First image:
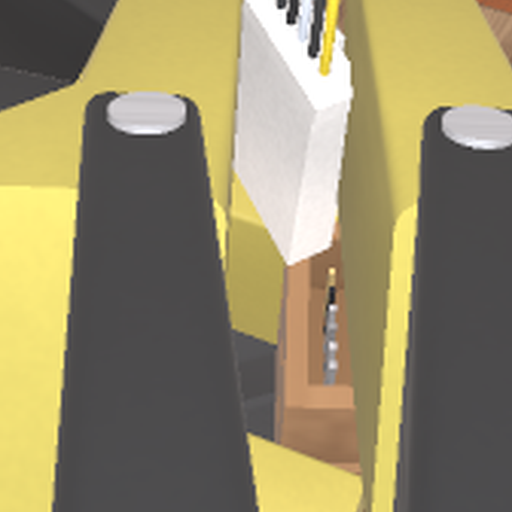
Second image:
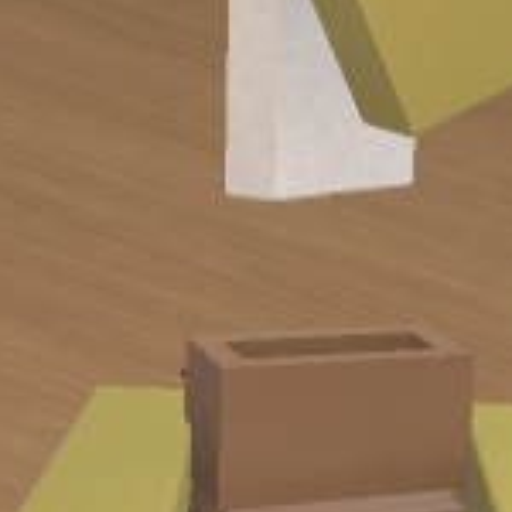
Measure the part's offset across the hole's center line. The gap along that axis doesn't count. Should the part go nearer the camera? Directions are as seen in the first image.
Yes
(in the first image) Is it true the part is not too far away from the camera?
No
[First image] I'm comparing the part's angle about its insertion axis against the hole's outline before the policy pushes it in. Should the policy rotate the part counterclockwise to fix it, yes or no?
No.
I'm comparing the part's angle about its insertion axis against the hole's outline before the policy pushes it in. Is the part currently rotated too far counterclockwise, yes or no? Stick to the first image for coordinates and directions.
Yes.
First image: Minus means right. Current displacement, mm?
7.3 mm
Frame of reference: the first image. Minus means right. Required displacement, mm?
-7.3 mm
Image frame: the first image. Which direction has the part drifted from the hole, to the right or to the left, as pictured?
It has drifted to the left.
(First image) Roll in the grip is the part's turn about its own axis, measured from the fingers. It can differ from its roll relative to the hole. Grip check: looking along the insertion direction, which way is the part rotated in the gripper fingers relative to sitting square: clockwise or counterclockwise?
Counterclockwise
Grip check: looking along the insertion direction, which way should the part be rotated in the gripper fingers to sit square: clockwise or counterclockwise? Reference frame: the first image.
Clockwise
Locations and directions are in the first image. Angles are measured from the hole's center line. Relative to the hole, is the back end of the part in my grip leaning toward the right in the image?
Yes
